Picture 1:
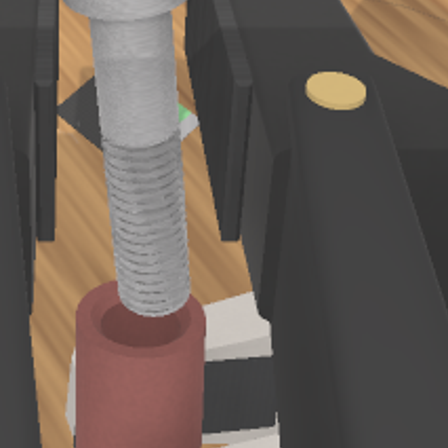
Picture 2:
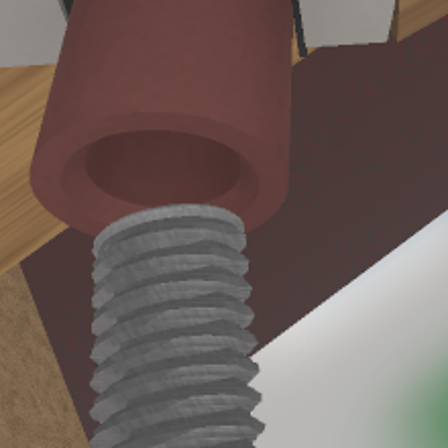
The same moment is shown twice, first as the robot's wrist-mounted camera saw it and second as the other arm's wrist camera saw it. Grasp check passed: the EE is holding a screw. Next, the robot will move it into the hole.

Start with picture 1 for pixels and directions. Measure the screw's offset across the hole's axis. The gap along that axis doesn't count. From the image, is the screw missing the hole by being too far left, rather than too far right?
No
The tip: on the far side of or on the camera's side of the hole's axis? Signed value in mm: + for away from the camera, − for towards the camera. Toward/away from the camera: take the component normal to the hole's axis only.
-0.8
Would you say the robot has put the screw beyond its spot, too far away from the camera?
No
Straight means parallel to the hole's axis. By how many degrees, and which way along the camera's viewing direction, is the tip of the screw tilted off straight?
9.9° away from the camera
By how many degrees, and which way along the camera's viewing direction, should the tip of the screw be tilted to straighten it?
9.9° toward the camera
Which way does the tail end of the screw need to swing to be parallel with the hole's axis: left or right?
right
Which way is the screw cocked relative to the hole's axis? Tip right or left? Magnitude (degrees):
4.9° right
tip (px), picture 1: [154, 291]
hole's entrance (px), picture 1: [140, 315]
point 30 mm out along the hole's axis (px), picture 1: [144, 112]
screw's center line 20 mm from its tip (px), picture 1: [143, 170]
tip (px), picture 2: [170, 233]
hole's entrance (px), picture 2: [161, 185]
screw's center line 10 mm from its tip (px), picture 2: [177, 398]
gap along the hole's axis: 4.5 mm
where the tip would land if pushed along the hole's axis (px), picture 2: [177, 173]
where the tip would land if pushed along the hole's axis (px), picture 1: [153, 319]
